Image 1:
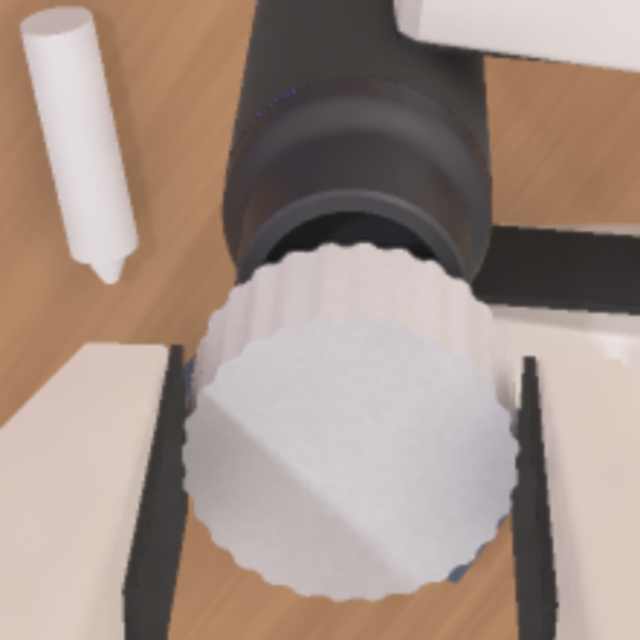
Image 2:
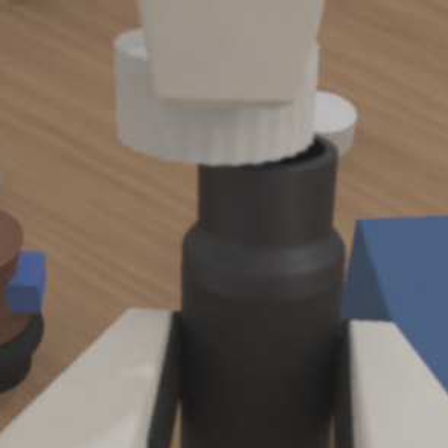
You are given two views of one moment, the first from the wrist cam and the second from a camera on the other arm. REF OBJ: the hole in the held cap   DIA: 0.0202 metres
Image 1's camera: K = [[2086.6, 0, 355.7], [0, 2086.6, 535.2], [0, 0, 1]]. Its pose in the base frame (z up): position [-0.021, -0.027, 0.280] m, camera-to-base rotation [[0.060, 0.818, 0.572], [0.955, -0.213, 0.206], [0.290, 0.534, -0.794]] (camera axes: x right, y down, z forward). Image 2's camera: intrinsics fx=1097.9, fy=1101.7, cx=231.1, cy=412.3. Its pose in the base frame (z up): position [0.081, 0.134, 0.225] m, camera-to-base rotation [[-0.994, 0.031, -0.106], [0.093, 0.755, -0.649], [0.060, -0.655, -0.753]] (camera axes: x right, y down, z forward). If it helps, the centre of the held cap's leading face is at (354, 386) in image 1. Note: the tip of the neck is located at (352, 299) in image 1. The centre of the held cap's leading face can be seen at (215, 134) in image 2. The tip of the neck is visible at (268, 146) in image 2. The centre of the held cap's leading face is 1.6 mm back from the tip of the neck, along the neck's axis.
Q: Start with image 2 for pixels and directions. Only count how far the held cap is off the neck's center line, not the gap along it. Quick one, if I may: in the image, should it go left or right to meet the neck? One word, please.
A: right
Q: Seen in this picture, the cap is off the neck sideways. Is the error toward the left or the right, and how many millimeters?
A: Toward the left, 7 mm
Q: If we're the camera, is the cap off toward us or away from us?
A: toward us
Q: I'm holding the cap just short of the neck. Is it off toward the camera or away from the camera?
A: It's off toward the camera.
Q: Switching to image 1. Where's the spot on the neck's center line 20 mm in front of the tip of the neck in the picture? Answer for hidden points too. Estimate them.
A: (344, 432)
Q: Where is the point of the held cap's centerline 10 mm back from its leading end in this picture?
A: (350, 453)
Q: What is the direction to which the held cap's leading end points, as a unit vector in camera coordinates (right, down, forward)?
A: [0.03, -0.58, 0.82]
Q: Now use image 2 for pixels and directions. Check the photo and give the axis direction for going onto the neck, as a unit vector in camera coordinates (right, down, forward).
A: [-0.03, 0.86, 0.51]
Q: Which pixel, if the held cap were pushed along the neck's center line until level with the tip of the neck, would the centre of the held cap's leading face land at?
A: (215, 145)
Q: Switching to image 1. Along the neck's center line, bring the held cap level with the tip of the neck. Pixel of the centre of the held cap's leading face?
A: (354, 376)
